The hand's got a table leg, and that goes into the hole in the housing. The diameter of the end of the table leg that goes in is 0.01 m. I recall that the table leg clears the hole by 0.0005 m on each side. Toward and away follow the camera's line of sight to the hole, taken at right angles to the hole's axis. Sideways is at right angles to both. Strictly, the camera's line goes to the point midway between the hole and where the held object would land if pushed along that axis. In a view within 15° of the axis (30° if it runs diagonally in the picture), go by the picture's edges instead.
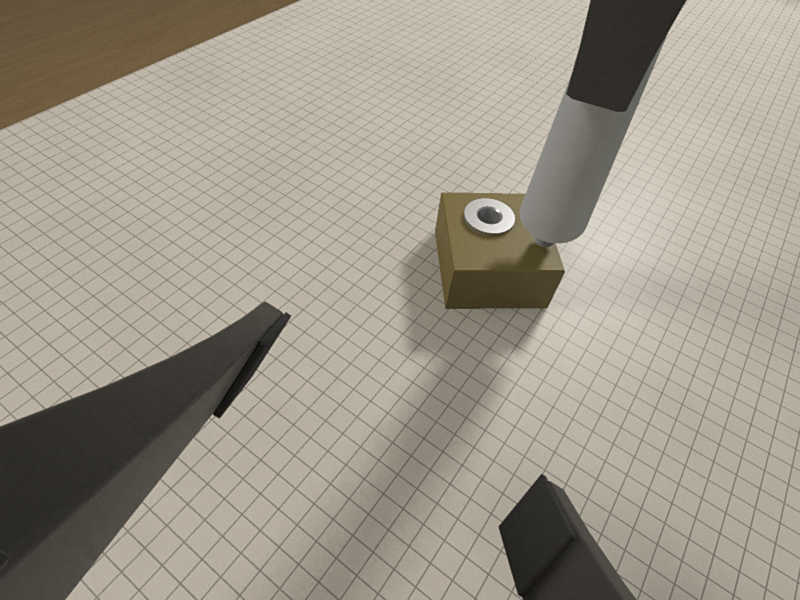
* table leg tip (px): (544, 238)
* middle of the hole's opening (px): (489, 215)
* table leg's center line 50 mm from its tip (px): (576, 157)
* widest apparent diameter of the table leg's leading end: 22 px
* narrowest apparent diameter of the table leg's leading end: 18 px
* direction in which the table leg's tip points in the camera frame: [0.02, 0.46, 0.89]
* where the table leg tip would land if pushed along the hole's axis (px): (543, 240)
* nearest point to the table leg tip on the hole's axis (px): (490, 213)
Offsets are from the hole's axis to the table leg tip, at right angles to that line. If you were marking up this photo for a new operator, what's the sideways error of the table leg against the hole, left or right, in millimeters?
Right, 26.4 mm
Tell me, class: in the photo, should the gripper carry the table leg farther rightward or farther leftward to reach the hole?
It should carry it farther leftward.
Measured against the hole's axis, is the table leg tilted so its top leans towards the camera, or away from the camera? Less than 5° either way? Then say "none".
towards
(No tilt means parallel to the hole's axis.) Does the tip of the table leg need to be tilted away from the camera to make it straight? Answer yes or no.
no
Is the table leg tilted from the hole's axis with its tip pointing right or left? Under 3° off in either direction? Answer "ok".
ok
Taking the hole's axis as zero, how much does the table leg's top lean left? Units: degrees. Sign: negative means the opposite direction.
1
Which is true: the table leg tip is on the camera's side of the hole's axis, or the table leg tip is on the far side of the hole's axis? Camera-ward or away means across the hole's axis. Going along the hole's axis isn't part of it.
camera's side
